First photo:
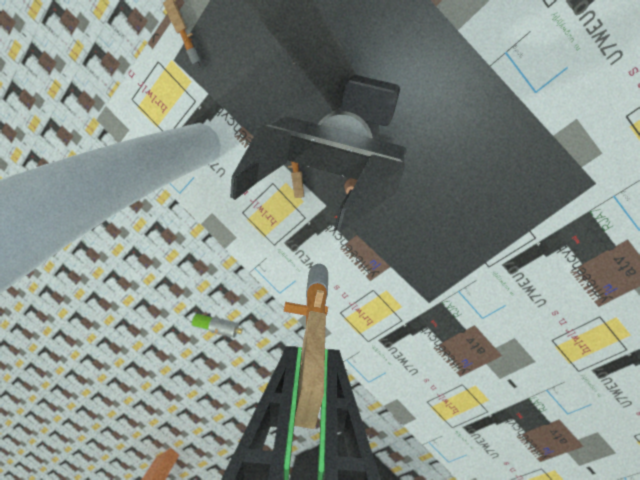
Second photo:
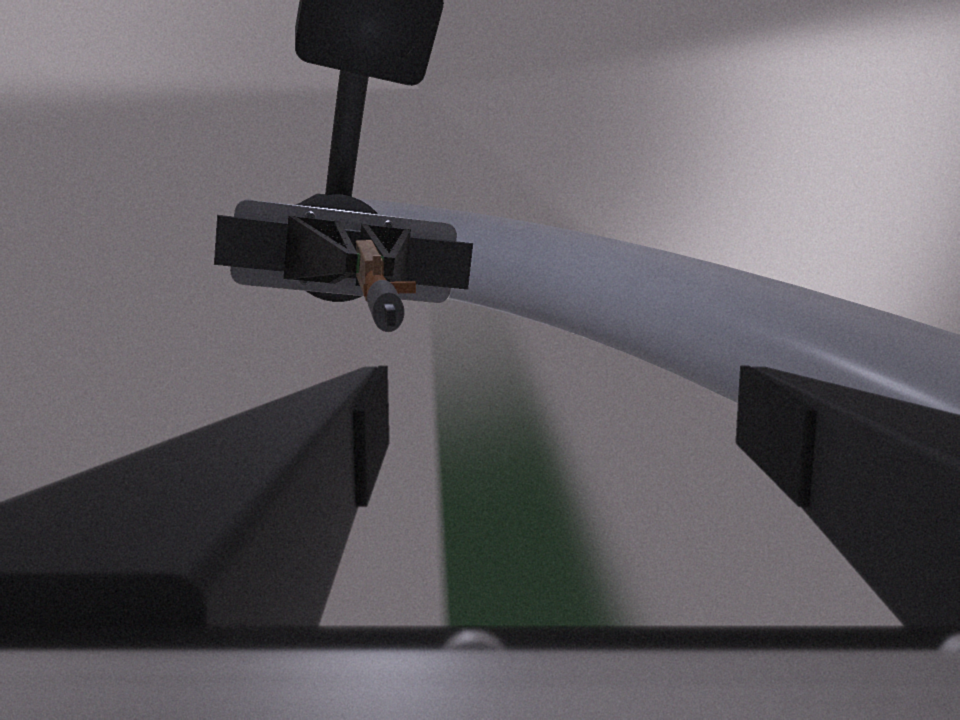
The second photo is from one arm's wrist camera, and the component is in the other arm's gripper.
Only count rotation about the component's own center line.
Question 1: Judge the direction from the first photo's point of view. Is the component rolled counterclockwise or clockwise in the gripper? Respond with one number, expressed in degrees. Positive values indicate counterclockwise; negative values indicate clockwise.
-7
